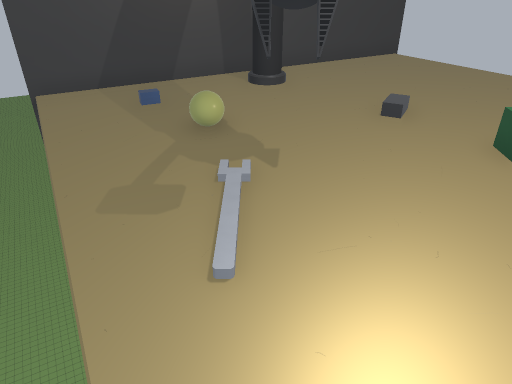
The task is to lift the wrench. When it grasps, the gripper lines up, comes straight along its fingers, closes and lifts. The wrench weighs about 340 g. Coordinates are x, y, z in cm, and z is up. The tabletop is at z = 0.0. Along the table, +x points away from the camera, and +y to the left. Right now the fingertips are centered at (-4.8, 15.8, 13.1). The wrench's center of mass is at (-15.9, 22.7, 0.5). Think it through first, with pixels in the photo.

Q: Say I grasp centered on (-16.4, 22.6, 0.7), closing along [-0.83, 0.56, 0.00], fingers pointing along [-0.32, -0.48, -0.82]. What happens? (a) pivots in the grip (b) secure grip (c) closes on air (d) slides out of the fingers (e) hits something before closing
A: Open fingertips: (216, 213) and (247, 191)
Their height above the table: 0.7 cm
Way in: clear.
The fingers overlap it by 0.6 cm from their tips.
They meet a corner or a slope.
That's too steep for friction to hold.
Answer: d
